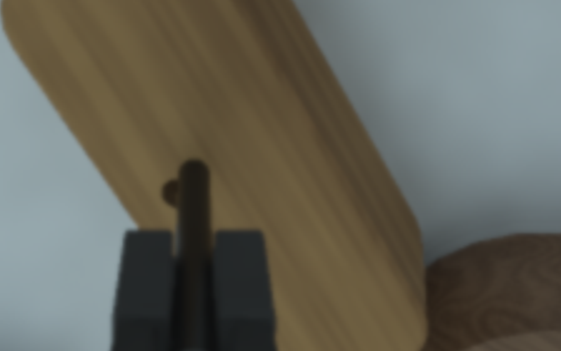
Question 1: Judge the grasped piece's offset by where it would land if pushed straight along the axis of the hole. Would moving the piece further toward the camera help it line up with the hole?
No
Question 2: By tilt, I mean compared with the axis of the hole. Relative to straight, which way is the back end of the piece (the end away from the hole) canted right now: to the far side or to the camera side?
Camera side
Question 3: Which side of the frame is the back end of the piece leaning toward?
Right
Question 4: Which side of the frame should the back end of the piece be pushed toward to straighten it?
Left
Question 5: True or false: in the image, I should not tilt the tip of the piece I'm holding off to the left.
True
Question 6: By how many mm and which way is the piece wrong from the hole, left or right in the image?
1.4 mm right
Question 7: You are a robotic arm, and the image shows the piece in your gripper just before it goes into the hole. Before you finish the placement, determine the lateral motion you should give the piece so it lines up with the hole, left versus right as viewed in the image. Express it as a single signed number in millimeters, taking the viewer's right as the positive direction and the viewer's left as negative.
-1.4 mm
